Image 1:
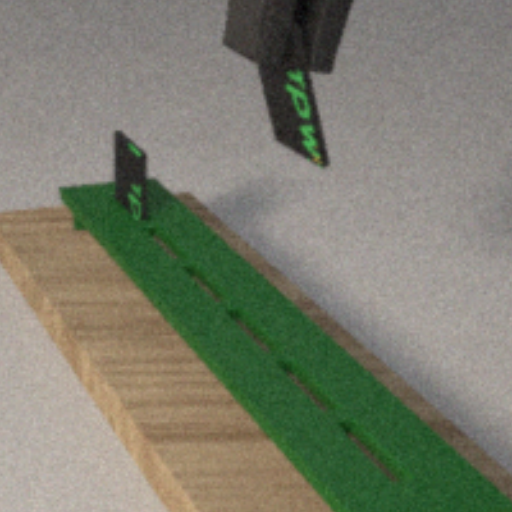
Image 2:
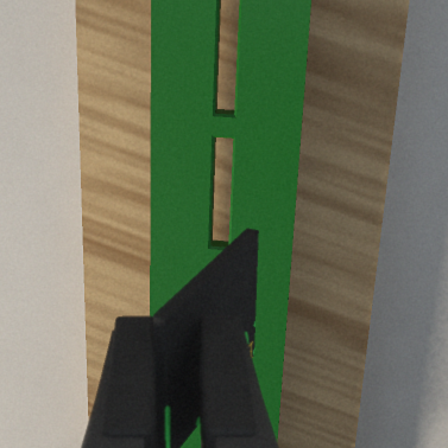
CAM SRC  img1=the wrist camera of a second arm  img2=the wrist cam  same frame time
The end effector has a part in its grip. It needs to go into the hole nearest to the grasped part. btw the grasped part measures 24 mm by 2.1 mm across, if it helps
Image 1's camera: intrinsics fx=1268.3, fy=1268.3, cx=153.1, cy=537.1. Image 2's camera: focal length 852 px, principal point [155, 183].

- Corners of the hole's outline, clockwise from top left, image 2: [214, 137], [233, 139], [228, 248], [210, 247]

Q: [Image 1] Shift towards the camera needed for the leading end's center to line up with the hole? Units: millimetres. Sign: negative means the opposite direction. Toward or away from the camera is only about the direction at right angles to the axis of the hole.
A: +5
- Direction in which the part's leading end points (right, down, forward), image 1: [0.29, 0.74, 0.61]
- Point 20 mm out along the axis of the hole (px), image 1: [257, 250]
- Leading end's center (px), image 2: [251, 292]
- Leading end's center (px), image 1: [302, 152]
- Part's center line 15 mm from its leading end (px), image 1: [287, 90]

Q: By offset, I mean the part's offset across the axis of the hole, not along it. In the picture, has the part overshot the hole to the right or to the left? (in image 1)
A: It has overshot to the right.

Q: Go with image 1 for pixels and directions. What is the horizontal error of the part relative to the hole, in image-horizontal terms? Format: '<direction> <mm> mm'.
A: right 9 mm
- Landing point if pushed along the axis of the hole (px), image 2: [268, 195]
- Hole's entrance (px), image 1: [252, 328]

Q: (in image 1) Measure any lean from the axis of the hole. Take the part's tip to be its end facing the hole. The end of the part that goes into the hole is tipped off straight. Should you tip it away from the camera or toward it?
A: toward

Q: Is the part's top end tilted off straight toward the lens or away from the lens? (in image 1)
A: Toward the lens, 7 degrees.
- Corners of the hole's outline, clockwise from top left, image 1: [225, 309], [239, 307], [282, 348], [266, 351]
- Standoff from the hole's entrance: 42 mm
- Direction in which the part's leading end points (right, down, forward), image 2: [0.49, -0.33, 0.81]
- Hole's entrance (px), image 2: [221, 194]
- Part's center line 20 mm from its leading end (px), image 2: [198, 350]
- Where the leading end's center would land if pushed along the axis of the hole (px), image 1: [289, 321]
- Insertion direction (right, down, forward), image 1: [-0.01, 0.83, 0.56]

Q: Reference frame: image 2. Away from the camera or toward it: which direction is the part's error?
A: Toward the camera.
